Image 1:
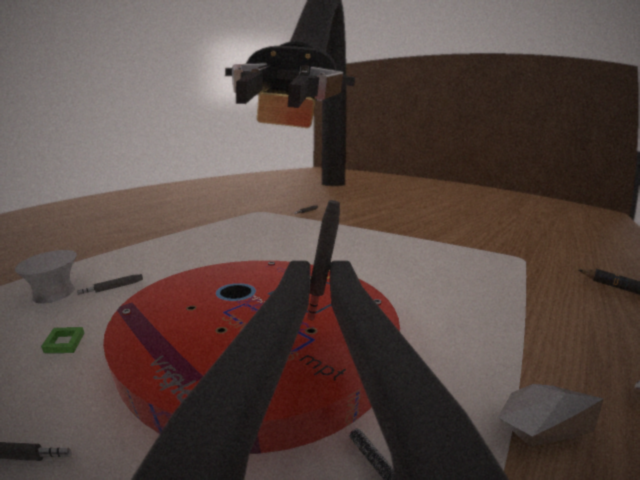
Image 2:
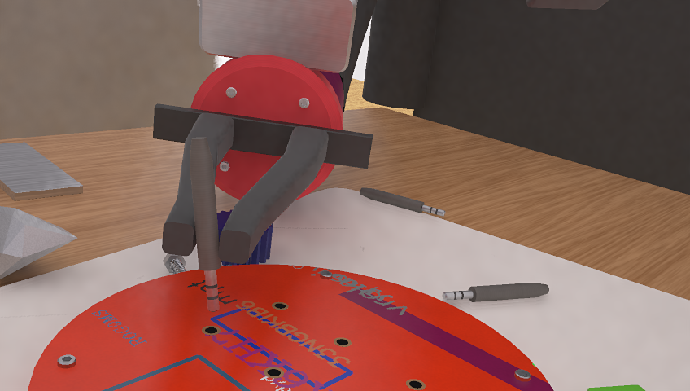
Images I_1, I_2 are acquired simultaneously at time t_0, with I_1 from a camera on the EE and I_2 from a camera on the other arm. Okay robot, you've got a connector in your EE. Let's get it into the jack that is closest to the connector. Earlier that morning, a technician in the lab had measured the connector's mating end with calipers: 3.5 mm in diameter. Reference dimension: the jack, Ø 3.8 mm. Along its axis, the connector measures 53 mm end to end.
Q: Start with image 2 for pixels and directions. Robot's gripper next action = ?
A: Tilt the connector's upper end 9° to the right and 6° nearer to the camera, pivoting on its leading end. Move the connector 1 mm nearer to the camera. Then push it straight in.
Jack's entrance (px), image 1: [311, 330]
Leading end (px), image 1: [310, 319]
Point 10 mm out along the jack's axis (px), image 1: [311, 311]
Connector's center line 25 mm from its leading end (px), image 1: [320, 268]
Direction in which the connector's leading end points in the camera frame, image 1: [-0.18, 0.92, 0.36]
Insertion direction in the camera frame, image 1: [-0.01, 0.96, 0.29]
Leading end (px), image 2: [213, 310]
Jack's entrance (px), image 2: [211, 330]
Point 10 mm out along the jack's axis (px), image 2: [213, 301]
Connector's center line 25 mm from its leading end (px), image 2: [207, 232]
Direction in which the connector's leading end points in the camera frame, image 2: [0.04, 0.97, 0.23]
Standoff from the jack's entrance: 7 mm
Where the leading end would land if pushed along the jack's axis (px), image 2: [212, 329]
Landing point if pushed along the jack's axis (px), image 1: [310, 331]
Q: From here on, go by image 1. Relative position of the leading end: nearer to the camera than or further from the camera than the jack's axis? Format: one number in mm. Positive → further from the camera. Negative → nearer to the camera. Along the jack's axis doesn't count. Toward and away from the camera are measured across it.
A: -1
